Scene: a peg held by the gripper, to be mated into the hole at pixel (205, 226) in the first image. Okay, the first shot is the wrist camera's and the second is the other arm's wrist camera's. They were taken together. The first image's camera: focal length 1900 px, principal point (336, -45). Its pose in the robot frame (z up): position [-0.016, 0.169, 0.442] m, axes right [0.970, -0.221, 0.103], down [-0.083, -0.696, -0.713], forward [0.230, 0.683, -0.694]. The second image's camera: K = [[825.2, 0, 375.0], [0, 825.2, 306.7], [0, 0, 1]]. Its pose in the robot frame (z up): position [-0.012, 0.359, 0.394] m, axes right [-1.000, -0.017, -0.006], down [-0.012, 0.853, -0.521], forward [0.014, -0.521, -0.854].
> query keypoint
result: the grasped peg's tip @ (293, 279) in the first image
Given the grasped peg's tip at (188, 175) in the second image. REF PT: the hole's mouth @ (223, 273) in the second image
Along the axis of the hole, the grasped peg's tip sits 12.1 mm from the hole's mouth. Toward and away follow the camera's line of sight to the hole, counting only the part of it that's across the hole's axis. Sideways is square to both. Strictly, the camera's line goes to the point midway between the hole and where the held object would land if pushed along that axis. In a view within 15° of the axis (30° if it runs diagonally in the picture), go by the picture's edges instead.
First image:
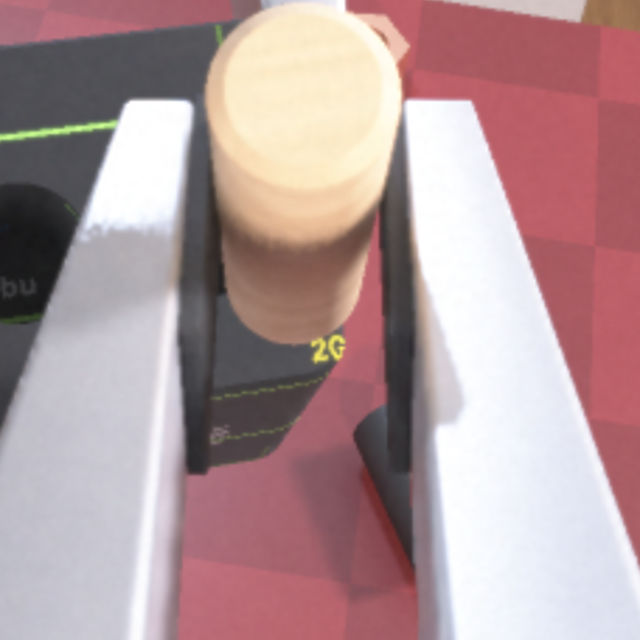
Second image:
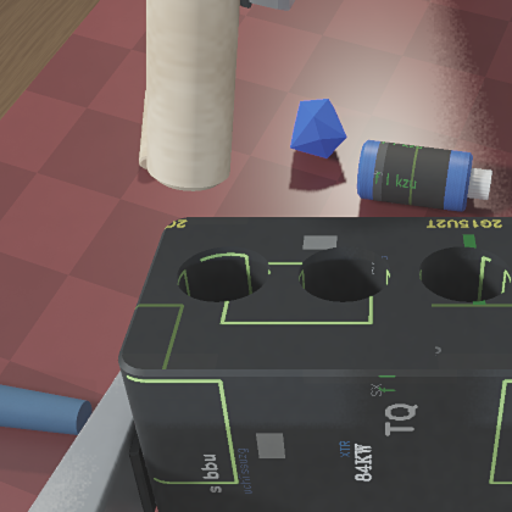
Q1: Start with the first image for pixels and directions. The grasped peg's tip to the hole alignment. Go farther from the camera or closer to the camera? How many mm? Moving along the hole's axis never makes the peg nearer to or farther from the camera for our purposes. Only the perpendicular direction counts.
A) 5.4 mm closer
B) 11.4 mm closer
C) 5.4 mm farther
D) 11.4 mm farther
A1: C
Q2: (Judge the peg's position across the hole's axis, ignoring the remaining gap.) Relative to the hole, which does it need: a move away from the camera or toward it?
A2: away
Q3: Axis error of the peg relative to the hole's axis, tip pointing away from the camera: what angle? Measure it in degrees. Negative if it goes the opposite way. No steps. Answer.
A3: 7.7
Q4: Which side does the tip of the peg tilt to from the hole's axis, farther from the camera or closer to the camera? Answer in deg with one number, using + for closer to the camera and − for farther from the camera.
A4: -7.7
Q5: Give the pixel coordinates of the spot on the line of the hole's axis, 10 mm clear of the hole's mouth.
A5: (216, 195)
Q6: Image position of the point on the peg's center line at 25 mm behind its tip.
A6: (296, 219)
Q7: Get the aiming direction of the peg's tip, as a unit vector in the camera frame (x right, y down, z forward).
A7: [-0.03, 0.36, 0.93]
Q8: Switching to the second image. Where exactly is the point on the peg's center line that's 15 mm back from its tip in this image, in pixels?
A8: (191, 85)
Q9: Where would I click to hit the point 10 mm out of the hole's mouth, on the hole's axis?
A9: (215, 220)
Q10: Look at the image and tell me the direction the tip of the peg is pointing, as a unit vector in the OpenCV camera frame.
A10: [-0.15, 0.80, 0.57]
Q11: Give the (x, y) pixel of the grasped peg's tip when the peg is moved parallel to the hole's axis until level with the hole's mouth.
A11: (199, 237)
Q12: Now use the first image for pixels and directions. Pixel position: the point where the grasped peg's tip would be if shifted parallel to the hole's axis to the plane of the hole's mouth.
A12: (275, 313)
